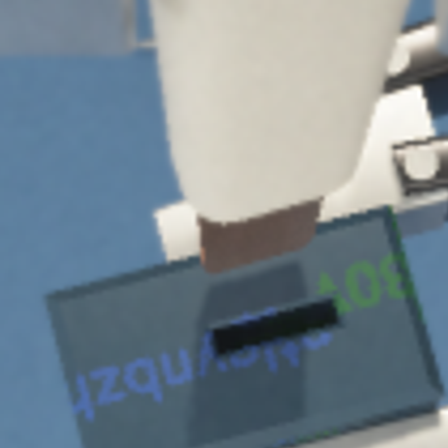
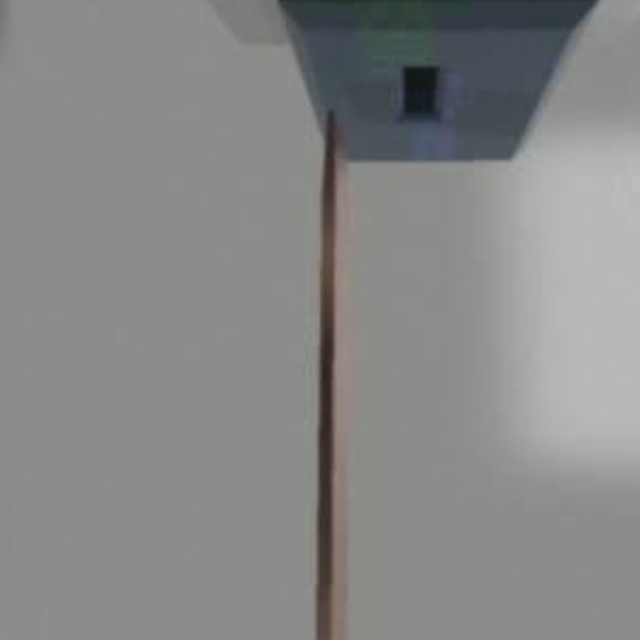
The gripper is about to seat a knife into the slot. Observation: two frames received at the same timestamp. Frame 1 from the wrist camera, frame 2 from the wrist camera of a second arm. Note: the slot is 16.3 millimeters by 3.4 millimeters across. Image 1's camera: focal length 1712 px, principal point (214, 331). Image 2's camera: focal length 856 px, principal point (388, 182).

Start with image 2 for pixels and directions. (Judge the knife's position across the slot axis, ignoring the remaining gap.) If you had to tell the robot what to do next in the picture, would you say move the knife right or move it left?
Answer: I'd say move it right.
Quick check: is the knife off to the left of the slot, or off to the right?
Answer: It's off to the left.
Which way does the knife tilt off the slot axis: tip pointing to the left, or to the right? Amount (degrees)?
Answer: 0°
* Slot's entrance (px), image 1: (276, 325)
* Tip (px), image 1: (256, 259)
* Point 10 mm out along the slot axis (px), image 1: (279, 312)
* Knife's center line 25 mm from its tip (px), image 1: (259, 218)
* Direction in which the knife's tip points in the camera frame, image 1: [0.01, 0.14, 0.99]
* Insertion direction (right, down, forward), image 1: [0.00, 0.15, 0.99]
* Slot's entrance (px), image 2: (419, 97)
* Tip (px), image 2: (337, 127)
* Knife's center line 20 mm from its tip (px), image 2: (335, 326)
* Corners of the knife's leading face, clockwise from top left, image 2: (327, 110), (334, 110), (346, 143), (339, 143)
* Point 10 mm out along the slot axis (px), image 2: (420, 192)
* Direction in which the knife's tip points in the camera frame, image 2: [0.00, -0.98, 0.22]
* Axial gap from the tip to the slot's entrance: 3.1 mm
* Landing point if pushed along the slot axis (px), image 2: (337, 99)
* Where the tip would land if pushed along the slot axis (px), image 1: (255, 263)
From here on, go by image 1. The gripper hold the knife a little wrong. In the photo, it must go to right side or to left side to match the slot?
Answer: Right side
